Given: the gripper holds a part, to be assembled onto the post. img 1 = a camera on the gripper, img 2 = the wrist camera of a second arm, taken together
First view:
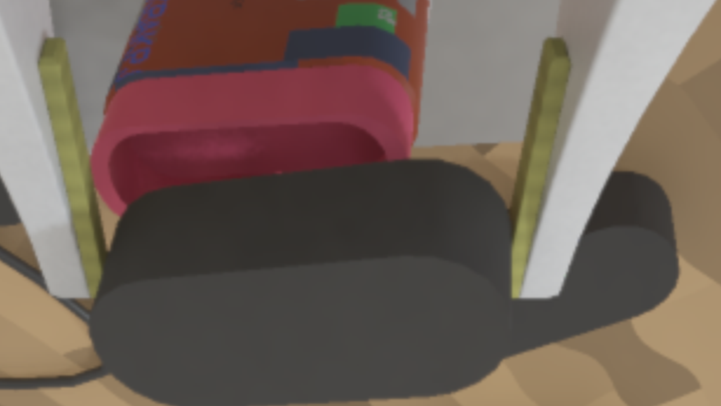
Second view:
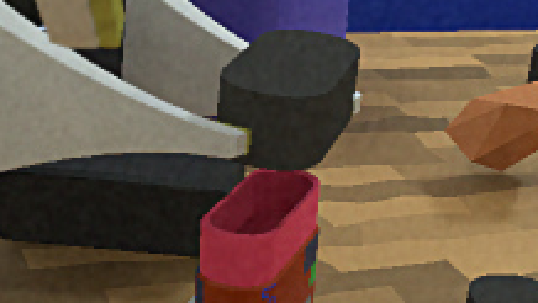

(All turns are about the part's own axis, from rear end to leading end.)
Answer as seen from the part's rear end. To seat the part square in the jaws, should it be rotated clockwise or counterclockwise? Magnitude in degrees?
clockwise, 13 degrees
